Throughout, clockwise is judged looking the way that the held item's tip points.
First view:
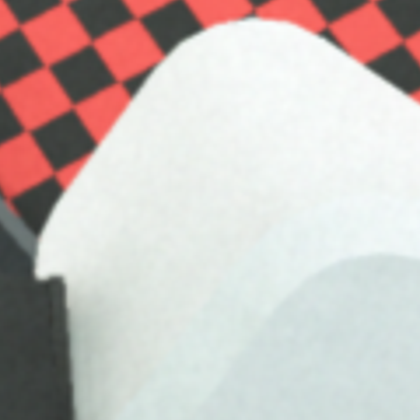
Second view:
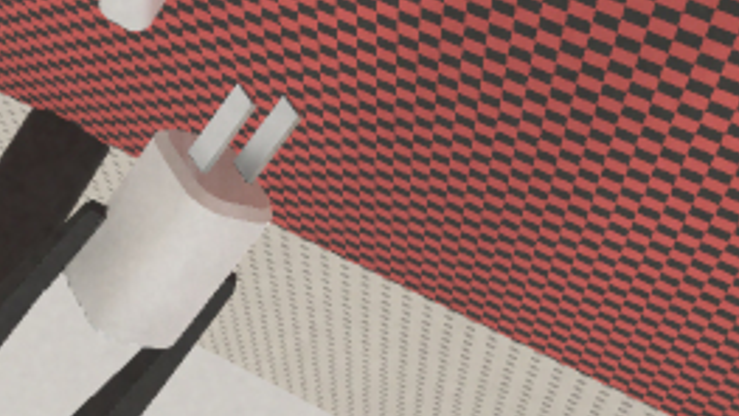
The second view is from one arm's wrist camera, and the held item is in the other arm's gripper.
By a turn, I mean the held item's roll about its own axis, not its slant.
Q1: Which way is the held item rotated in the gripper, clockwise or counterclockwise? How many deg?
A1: 28.3° clockwise
